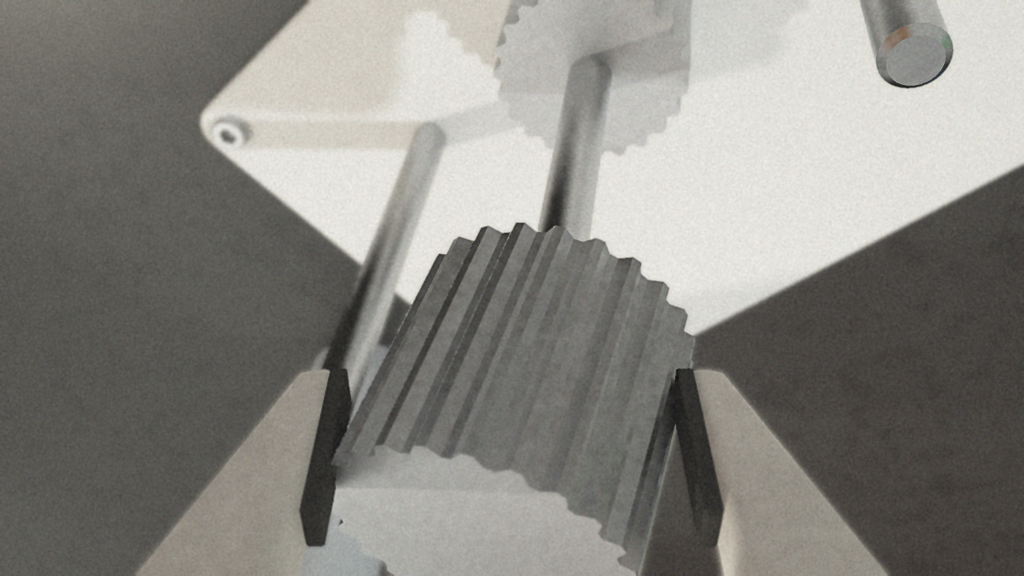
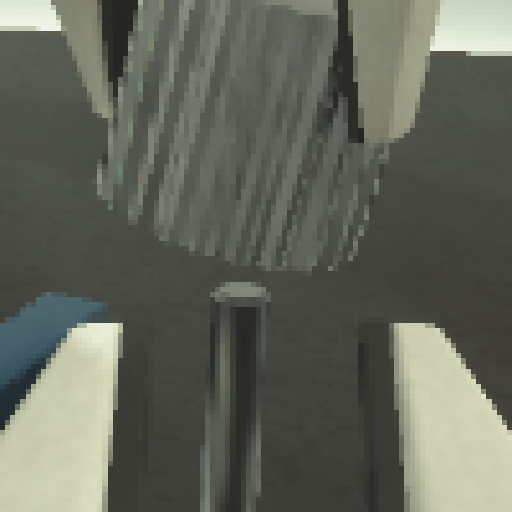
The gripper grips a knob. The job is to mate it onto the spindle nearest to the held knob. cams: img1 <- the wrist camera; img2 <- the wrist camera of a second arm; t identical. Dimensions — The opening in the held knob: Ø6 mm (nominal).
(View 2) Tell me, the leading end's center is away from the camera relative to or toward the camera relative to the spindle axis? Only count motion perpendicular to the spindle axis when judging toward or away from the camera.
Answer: toward

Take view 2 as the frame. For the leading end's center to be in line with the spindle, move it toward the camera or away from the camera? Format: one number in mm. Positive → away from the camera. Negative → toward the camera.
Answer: 1

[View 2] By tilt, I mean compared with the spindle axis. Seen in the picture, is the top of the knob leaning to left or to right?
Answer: right

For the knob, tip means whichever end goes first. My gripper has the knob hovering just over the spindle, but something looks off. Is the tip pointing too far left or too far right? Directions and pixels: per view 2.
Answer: Too far left.

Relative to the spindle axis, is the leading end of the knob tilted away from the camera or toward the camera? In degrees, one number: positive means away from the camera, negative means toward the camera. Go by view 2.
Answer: 2
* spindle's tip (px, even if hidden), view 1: [555, 283]
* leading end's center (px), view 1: [556, 326]
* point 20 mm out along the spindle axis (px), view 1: [528, 438]
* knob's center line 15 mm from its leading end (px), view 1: [506, 459]
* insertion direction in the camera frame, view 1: [0.14, -0.67, 0.73]
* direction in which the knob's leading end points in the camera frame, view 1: [0.30, -0.72, 0.63]
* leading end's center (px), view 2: [228, 213]
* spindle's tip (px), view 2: [242, 289]
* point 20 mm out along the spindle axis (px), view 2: [255, 88]
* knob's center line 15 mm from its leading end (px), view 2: [268, 65]
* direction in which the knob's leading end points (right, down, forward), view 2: [-0.25, 0.91, 0.32]
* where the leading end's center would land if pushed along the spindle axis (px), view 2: [223, 290]
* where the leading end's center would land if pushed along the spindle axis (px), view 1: [565, 270]

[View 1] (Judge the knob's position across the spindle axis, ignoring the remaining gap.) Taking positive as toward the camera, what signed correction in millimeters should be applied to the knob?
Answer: -2 mm
